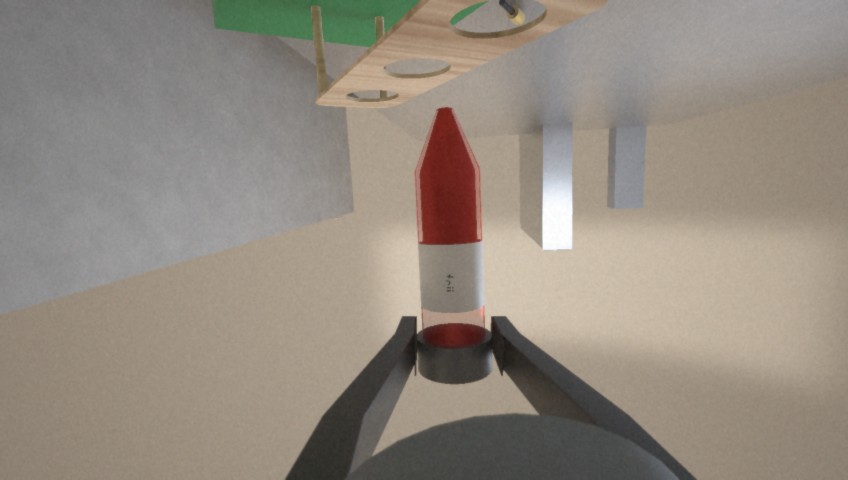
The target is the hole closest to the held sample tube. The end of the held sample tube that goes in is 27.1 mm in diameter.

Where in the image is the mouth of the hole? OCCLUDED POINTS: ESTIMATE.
(416, 69)
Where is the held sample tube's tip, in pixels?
(444, 109)
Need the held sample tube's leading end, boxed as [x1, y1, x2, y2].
[436, 107, 452, 111]
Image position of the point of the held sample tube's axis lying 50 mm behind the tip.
(449, 231)
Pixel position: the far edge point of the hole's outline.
(418, 78)
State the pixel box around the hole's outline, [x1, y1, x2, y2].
[382, 58, 451, 78]
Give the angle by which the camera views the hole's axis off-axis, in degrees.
75 deg
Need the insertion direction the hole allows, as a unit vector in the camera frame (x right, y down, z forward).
[-0.05, -0.99, -0.16]
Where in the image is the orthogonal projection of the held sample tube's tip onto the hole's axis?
(419, 111)
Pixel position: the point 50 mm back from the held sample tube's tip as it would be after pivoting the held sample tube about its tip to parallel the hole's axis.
(449, 230)
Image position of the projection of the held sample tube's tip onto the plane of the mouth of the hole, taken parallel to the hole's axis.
(442, 66)
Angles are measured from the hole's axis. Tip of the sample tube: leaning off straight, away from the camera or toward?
Away
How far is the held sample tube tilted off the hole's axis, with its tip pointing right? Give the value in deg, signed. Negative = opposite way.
0
